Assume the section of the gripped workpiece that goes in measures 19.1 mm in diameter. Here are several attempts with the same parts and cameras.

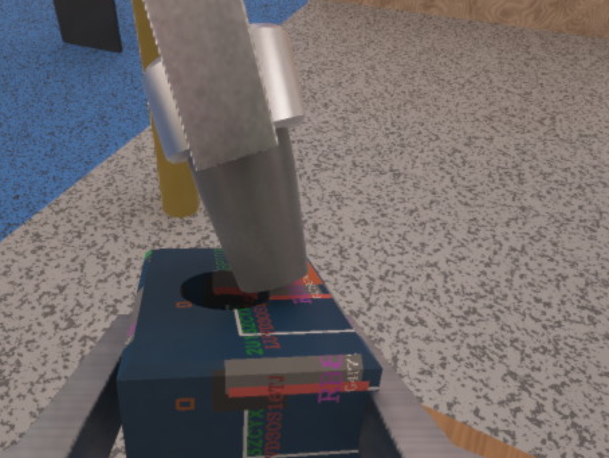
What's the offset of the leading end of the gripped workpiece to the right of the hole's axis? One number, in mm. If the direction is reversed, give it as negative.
9.5
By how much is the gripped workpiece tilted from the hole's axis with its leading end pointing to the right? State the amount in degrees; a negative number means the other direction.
17
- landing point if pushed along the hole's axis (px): (273, 290)

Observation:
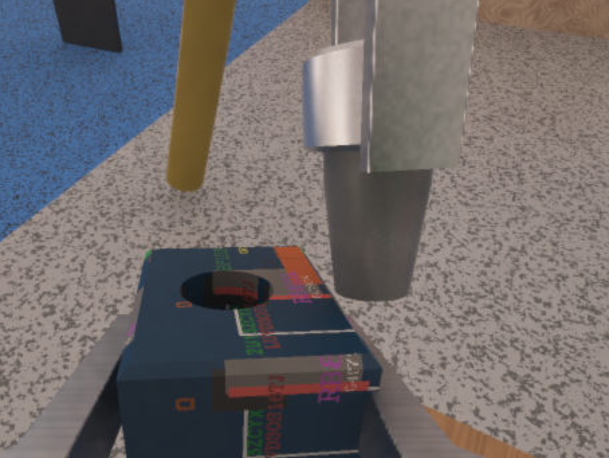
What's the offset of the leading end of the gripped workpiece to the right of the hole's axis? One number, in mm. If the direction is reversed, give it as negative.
29.0
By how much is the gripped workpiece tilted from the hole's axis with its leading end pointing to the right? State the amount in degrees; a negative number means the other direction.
5
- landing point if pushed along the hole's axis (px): (370, 295)

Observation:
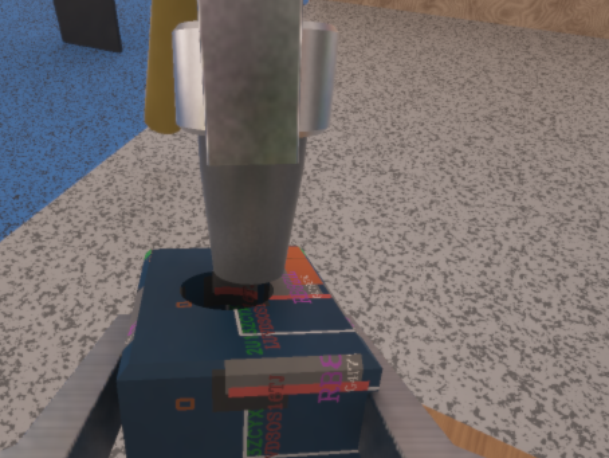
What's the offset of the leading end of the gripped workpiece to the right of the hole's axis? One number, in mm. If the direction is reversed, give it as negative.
4.4
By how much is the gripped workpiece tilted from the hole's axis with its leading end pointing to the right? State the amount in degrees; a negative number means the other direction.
0
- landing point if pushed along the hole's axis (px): (248, 286)

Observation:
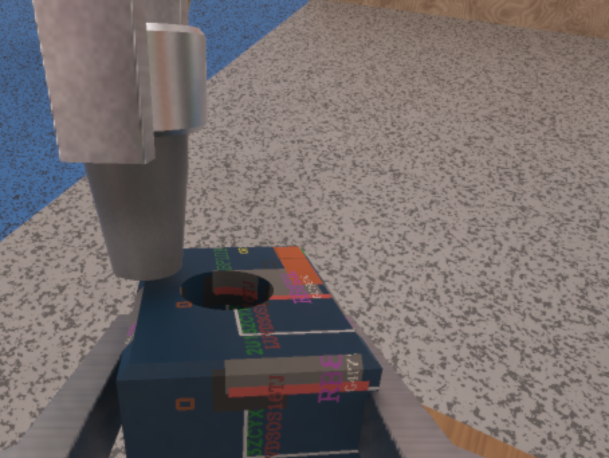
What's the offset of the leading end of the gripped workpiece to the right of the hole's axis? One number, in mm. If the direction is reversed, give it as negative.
-16.1
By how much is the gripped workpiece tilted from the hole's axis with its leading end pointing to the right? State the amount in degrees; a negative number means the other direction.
1
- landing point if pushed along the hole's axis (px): (148, 281)
